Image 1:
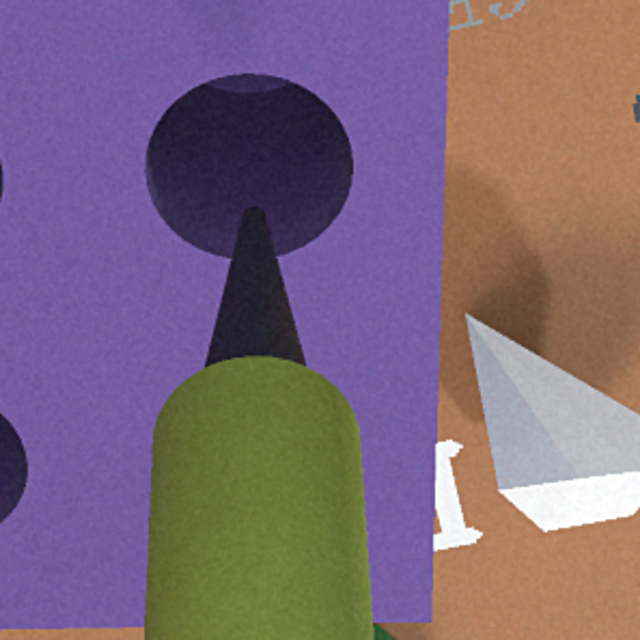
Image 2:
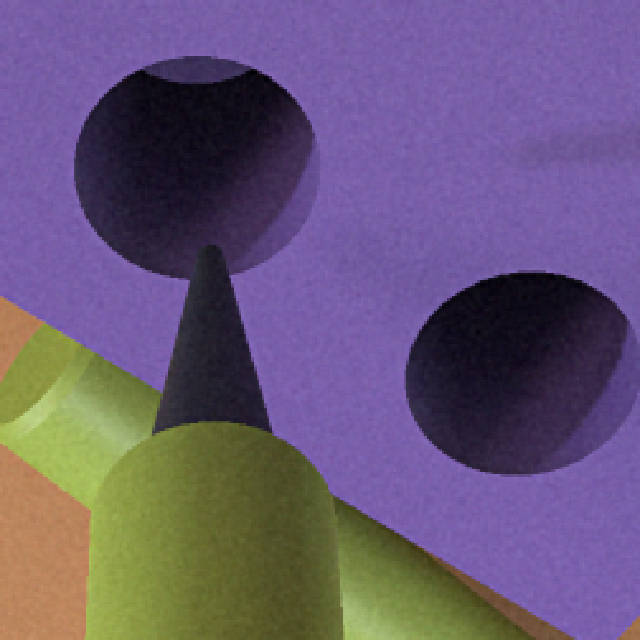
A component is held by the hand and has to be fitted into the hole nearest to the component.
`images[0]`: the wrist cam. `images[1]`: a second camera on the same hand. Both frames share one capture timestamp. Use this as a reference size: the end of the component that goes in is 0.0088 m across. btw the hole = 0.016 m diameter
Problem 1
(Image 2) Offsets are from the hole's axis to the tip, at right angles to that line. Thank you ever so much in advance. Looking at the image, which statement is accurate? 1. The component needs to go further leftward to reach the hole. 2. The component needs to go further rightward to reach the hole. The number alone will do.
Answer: 1

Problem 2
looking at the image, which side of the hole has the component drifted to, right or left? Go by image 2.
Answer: right

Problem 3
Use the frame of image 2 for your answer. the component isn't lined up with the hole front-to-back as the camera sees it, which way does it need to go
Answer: forward, toward the camera

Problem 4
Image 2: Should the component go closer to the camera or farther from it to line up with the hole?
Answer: Closer
